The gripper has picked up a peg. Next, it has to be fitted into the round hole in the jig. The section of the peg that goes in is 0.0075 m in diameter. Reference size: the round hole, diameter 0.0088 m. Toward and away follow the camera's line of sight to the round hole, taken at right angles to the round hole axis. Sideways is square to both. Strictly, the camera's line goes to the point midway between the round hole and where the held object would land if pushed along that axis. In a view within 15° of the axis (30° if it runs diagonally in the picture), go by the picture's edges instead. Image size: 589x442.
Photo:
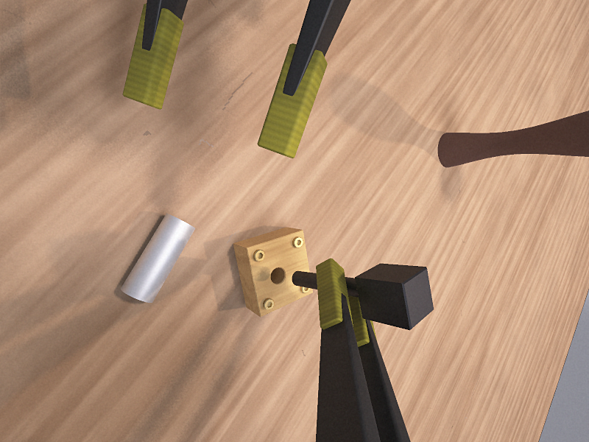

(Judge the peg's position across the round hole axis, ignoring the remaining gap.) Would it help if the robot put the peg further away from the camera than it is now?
No
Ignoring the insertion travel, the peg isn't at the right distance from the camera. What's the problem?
It's too far from the camera.
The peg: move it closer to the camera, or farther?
Closer
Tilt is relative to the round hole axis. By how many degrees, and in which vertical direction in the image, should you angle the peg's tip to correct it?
8° up
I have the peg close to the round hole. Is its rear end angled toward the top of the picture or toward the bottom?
Top
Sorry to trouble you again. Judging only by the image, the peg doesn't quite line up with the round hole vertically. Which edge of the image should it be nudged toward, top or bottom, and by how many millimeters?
Bottom, 2.6 mm
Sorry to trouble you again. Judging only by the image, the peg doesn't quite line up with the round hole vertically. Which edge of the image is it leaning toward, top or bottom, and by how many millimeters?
Top, 2.6 mm
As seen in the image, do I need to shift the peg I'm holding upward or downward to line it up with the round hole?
downward
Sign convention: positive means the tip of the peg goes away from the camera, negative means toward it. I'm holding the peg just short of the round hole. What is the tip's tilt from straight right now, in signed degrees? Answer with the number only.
-2
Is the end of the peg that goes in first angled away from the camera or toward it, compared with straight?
toward
